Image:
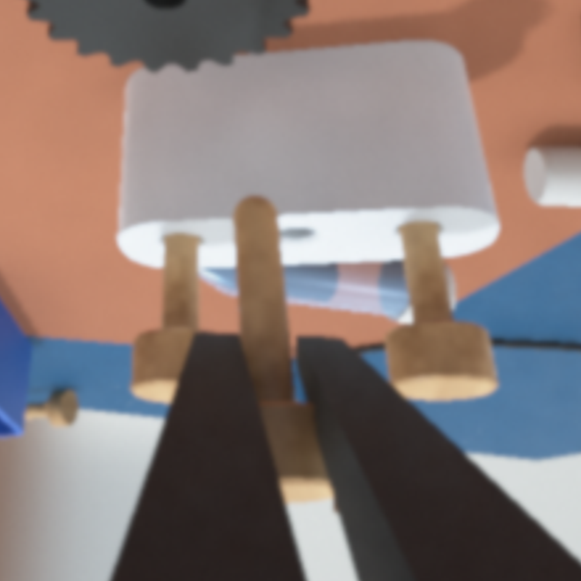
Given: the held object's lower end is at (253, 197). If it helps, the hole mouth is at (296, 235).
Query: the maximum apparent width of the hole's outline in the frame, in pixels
41
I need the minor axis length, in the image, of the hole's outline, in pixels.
14
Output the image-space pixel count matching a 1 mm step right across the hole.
5.6
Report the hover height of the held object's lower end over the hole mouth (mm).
5.7
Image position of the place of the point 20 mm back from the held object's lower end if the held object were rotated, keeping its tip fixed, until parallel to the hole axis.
(260, 340)
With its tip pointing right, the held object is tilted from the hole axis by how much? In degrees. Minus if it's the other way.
-2
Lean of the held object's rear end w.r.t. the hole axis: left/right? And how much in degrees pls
2 deg right
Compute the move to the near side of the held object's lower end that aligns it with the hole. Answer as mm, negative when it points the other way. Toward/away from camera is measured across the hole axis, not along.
-31.9
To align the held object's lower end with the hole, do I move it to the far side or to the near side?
Far side
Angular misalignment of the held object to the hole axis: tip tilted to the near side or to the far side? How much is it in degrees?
2 deg to the far side
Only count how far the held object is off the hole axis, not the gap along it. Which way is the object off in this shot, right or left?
It's off to the left.
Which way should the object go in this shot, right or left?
It should go right.
